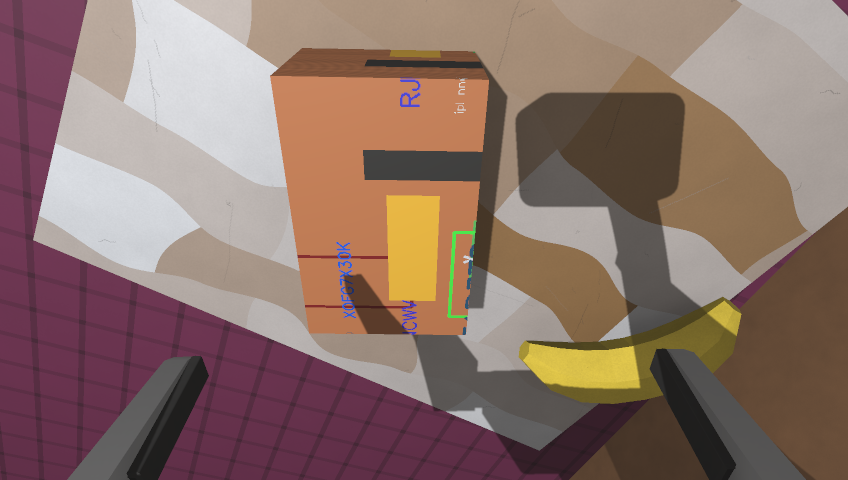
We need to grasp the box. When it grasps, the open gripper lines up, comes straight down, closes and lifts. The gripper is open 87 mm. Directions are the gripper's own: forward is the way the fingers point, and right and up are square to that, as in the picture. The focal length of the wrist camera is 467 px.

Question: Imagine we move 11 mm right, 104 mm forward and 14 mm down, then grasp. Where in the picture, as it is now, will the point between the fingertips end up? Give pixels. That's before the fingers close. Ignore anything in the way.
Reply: (451, 189)

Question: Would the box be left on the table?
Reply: Yes

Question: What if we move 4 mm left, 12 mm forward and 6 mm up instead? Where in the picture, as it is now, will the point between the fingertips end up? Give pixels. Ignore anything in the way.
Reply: (409, 297)

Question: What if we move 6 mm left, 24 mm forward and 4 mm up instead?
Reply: (402, 272)

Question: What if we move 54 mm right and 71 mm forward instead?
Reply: (591, 193)
